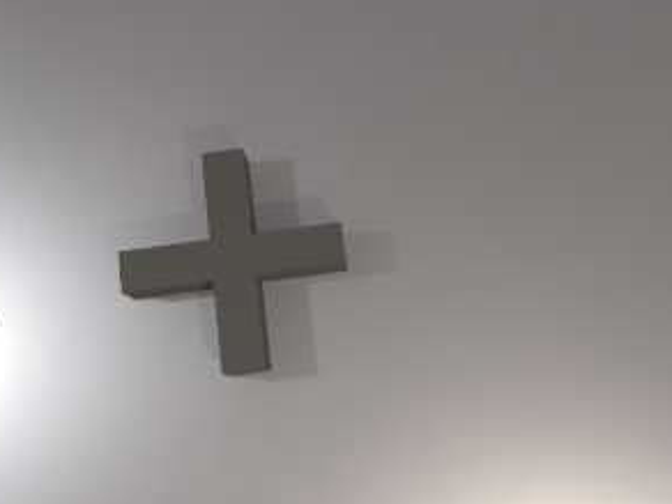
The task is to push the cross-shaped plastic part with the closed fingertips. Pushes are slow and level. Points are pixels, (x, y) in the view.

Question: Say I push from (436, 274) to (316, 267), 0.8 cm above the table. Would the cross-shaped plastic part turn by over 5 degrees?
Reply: No.
